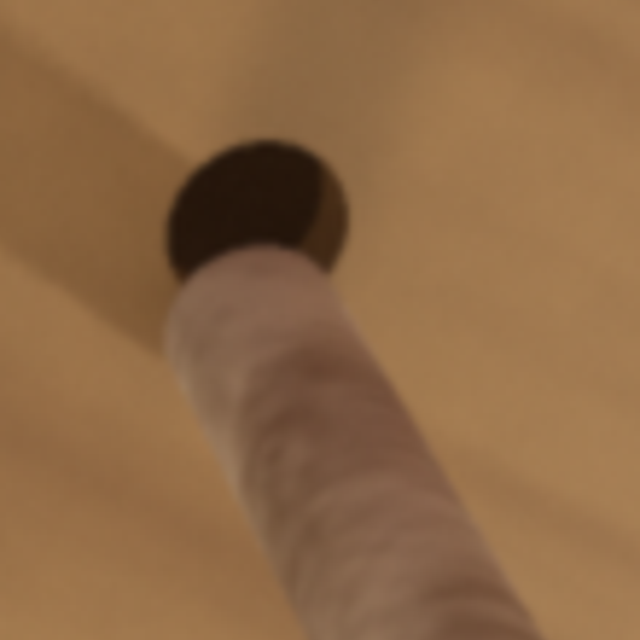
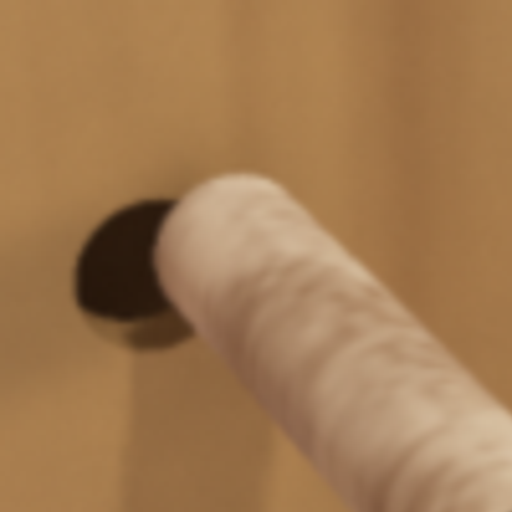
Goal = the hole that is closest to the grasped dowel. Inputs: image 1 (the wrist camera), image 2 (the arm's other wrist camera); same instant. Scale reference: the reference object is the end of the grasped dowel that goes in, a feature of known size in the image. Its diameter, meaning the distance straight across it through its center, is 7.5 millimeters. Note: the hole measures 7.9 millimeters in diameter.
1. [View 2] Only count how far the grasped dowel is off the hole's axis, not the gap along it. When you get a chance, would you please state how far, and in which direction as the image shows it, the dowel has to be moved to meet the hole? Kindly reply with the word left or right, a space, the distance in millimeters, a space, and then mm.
left 3.3 mm
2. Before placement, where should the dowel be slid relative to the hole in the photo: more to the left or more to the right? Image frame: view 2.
It should be slid more to the left.
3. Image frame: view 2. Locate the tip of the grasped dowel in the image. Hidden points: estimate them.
[227, 245]
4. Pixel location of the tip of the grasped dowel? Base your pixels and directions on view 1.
[250, 324]
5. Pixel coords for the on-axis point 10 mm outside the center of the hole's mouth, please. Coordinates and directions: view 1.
[317, 315]
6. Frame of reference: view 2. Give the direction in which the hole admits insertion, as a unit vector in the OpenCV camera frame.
[-0.14, -0.40, 0.91]
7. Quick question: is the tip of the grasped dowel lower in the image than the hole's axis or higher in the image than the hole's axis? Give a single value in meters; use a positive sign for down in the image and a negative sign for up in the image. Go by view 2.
-0.0018
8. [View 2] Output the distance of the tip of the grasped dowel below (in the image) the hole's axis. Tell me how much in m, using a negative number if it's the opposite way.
-0.0018
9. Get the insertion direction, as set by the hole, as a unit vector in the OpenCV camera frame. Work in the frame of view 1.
[-0.10, -0.45, 0.89]
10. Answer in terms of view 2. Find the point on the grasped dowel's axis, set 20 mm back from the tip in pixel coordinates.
[365, 394]
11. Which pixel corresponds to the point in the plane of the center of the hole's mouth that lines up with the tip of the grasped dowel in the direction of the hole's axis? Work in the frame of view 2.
[220, 236]
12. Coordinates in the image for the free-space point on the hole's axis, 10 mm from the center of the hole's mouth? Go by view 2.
[206, 347]
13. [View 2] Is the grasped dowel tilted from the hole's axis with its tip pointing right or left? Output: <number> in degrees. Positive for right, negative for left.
-2.1
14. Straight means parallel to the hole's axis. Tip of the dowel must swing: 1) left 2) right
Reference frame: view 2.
2
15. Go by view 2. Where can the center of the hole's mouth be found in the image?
[153, 275]
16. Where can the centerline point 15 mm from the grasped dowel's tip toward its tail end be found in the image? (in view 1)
[333, 475]
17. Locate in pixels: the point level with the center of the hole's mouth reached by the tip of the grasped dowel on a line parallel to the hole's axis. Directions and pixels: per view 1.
[242, 312]
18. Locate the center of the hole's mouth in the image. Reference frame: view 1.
[257, 229]
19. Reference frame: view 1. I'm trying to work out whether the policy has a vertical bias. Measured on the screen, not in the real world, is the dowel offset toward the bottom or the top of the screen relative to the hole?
Bottom
